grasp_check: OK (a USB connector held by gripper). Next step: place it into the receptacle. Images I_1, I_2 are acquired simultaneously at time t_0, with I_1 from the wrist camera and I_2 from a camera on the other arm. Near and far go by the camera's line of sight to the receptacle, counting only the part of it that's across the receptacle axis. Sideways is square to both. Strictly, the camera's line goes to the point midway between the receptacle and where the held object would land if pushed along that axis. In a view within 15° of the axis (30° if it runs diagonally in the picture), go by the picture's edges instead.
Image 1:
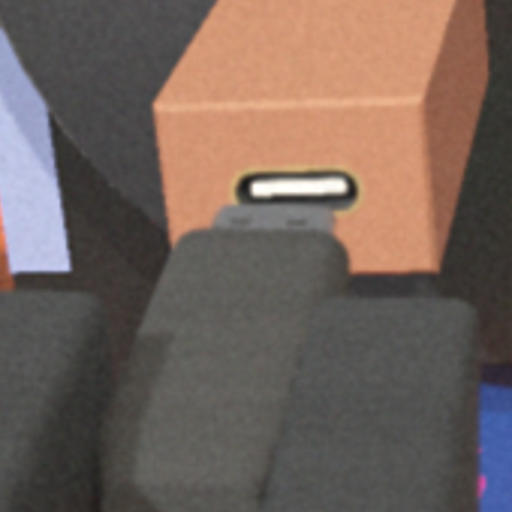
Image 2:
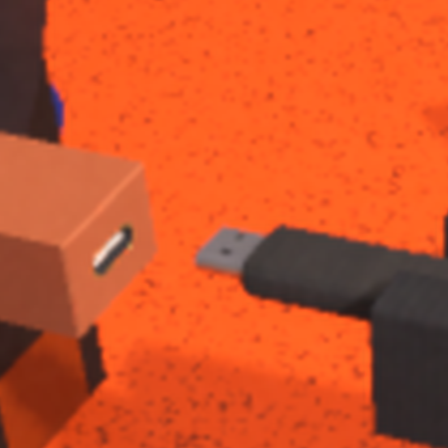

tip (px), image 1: (276, 220)
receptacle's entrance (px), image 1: (296, 191)
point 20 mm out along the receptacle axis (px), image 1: (251, 300)
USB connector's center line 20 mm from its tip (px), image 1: (234, 348)
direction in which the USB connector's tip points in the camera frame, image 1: [-0.02, -0.44, 0.90]
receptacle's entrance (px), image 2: (113, 250)
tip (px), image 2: (208, 247)
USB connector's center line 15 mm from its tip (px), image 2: (323, 272)
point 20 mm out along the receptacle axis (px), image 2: (258, 282)
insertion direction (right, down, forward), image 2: [-0.89, -0.25, 0.37]
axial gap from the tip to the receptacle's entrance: 13.2 mm
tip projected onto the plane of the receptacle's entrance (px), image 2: (113, 227)
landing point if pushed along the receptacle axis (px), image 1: (304, 154)

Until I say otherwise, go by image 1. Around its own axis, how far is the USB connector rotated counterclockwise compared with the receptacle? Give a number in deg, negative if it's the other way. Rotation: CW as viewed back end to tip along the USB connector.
-4

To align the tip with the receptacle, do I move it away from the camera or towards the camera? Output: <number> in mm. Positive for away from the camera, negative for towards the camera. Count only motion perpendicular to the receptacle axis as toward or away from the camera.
2.9

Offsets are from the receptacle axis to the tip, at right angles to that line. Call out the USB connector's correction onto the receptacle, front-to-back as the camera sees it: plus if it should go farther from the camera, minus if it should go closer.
+2.9 mm

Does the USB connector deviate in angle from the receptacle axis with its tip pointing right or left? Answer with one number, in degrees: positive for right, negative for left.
-2

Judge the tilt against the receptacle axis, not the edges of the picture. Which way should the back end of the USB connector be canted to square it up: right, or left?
It should be canted left.
